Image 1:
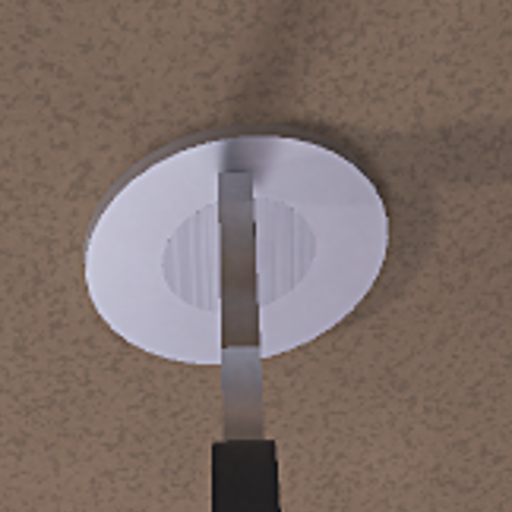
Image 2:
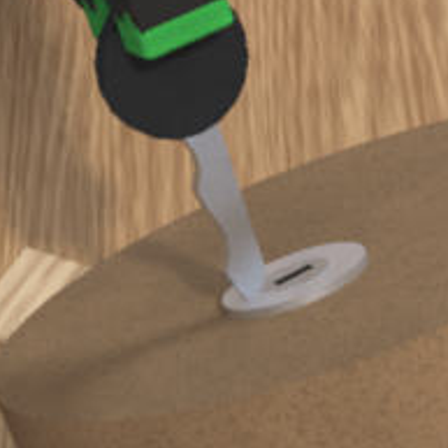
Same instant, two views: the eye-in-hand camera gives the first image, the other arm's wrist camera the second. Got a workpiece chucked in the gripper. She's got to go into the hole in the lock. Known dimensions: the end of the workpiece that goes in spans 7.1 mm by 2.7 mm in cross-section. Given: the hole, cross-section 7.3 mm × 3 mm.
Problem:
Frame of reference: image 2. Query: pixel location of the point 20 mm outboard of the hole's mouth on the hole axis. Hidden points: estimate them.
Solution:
(252, 167)

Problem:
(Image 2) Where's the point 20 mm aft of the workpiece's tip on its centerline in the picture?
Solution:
(215, 189)

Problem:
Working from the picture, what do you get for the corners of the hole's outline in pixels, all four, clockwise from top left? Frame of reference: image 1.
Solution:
(220, 226), (255, 221), (256, 285), (222, 290)

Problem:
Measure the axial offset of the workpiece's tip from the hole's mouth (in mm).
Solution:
0

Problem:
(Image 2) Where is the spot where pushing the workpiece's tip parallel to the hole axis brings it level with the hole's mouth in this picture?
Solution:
(251, 297)

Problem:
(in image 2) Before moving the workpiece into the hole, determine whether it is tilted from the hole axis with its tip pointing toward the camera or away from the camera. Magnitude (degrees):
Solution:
8° away

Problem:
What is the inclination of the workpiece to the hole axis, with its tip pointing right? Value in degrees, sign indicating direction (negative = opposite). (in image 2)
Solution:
-3

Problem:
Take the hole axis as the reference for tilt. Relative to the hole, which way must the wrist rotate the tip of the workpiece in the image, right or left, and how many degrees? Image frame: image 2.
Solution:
Right, 3 degrees

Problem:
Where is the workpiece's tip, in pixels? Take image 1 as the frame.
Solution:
(235, 182)

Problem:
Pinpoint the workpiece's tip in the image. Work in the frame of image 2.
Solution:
(250, 295)

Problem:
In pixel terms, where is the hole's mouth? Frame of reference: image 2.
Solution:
(293, 275)

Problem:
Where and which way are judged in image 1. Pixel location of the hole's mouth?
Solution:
(238, 256)

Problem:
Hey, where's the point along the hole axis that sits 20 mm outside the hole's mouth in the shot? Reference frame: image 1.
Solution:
(284, 439)

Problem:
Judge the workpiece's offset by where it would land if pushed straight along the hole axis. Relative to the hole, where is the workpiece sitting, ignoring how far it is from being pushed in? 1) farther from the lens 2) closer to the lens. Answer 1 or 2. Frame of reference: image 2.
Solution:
2

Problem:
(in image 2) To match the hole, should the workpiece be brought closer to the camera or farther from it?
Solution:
Farther

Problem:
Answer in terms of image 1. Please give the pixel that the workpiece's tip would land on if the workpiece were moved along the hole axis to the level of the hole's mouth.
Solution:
(234, 179)

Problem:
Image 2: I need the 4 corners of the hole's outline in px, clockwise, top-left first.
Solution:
(271, 283), (307, 264), (315, 266), (278, 285)

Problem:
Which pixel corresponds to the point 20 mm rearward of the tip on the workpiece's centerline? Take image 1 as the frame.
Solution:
(241, 366)

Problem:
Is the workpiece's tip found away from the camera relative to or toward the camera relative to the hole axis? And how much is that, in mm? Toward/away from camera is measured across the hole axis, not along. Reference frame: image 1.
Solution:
8 mm toward
